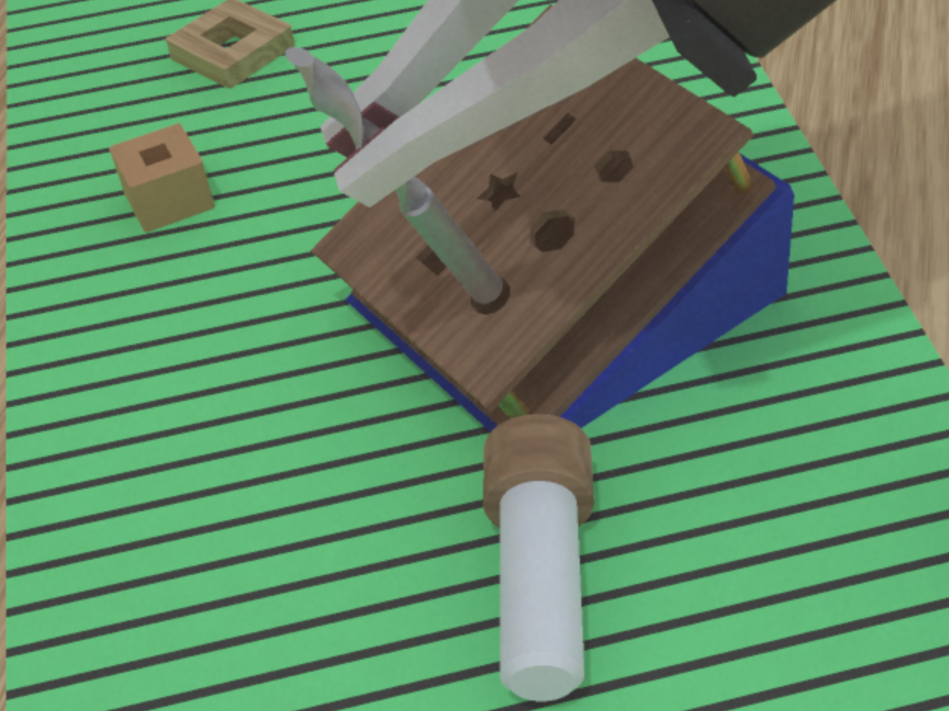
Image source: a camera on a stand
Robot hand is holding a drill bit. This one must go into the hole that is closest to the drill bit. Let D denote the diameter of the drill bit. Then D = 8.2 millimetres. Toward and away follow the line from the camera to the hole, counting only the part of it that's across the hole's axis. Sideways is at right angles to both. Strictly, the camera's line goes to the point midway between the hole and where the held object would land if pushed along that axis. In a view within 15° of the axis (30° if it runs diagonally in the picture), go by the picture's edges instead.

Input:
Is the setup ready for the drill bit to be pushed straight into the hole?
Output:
Yes. It's lined up and straight, so slide it straight in.
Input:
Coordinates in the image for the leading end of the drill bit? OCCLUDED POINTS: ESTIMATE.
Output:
(488, 290)
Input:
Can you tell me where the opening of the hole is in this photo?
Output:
(490, 295)
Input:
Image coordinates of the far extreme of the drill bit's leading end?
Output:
(481, 282)
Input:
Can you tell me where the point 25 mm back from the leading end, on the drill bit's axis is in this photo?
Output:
(445, 237)
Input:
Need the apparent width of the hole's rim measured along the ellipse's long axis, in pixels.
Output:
43
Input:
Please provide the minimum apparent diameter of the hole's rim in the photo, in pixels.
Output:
34
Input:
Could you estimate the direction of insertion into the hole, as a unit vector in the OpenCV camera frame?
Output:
[0.37, 0.44, 0.82]
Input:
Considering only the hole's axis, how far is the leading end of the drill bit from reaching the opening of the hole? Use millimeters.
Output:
2 mm
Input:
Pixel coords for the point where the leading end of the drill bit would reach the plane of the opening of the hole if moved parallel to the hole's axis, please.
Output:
(491, 294)
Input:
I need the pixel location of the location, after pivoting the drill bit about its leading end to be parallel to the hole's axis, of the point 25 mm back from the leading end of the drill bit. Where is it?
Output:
(445, 237)
